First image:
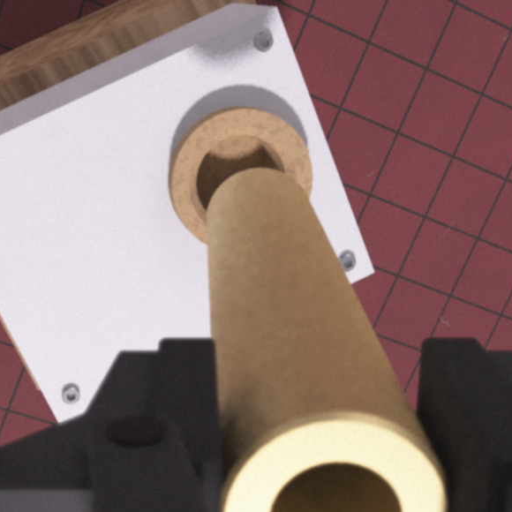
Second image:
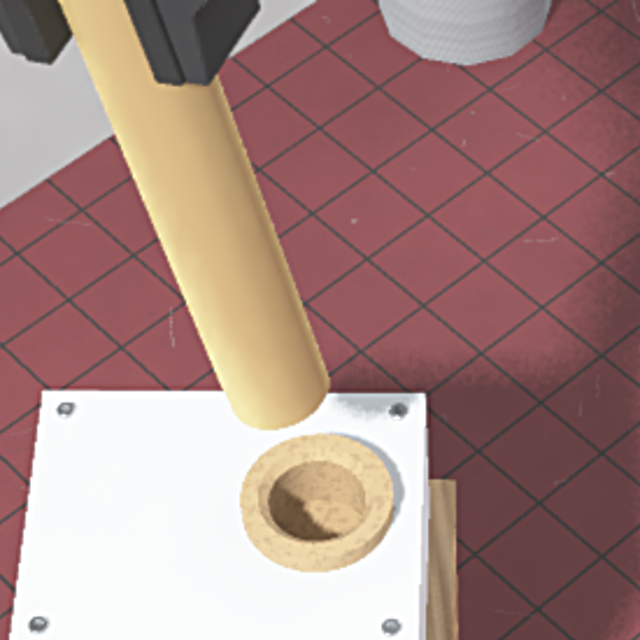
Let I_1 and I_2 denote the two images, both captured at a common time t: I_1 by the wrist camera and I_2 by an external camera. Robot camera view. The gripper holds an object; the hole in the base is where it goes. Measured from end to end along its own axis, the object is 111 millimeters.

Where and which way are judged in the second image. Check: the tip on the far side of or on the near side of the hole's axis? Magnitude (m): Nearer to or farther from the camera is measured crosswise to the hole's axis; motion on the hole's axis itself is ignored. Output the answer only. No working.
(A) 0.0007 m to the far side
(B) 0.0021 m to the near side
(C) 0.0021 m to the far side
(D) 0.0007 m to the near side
C
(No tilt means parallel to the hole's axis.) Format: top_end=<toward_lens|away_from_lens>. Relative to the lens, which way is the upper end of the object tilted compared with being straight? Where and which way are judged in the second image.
top_end=away_from_lens
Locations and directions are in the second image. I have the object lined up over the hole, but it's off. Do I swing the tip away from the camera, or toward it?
Away from the camera.
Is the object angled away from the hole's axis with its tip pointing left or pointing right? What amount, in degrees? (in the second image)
Right, 10 deg
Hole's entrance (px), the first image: (243, 182)
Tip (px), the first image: (259, 221)
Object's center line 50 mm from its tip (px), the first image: (280, 303)
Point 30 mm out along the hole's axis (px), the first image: (281, 211)
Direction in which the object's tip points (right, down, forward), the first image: [0.00, -0.34, 0.94]
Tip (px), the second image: (279, 391)
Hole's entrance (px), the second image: (316, 495)
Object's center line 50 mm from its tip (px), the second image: (209, 213)
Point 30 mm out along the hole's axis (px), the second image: (307, 408)
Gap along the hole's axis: 0.0339 m
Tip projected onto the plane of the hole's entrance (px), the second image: (291, 489)
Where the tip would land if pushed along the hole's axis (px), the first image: (219, 187)
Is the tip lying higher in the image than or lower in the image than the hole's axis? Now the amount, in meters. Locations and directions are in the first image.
Lower, 0.0008 m
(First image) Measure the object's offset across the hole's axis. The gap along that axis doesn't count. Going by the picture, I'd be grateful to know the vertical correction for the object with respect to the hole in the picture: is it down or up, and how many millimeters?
Up, 0.8 mm
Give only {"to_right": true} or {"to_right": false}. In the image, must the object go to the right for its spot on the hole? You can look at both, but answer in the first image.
{"to_right": true}
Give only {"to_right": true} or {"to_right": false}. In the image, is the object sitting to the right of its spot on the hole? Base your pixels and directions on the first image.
{"to_right": false}
